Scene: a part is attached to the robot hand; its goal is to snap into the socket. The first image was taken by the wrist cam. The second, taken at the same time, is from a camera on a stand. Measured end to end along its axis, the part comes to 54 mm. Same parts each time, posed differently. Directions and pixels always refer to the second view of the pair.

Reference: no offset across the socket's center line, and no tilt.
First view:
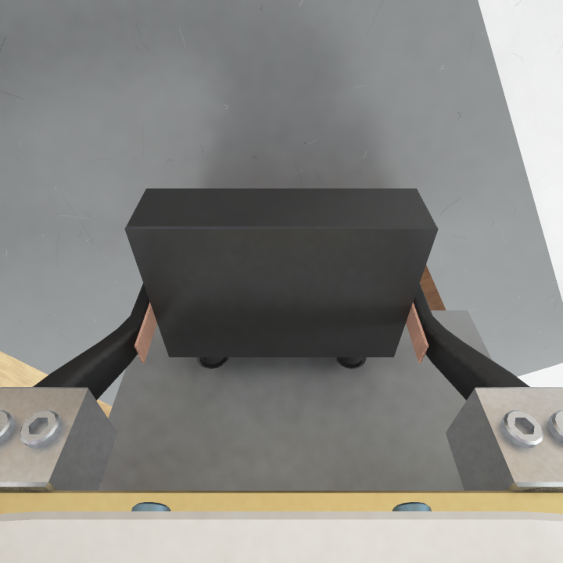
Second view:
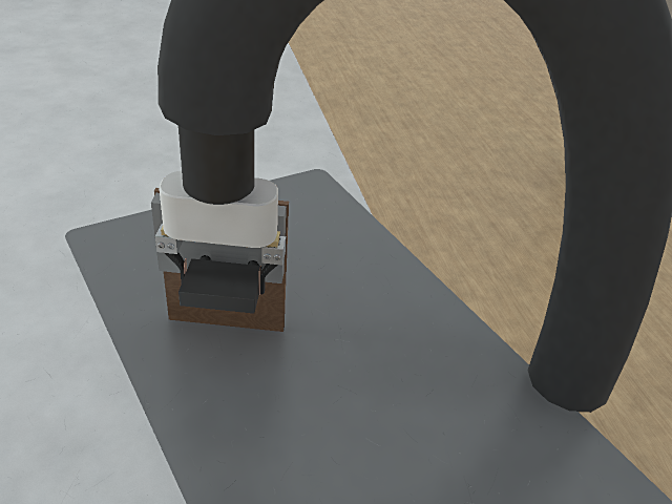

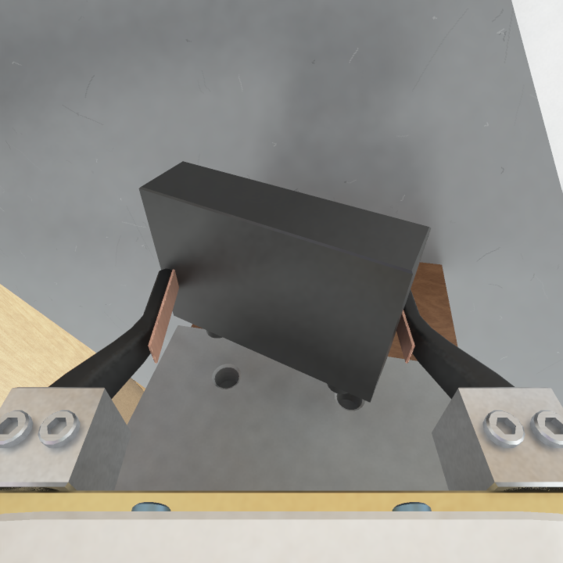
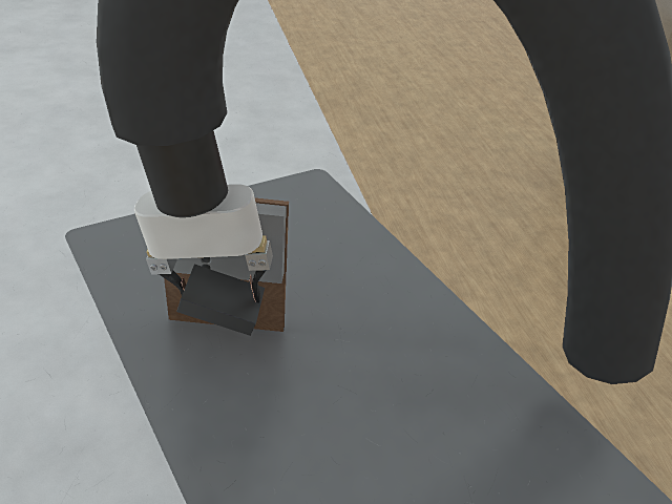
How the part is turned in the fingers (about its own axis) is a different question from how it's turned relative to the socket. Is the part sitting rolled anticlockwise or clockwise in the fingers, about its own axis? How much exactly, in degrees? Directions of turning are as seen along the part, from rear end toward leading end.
clockwise, 28 degrees
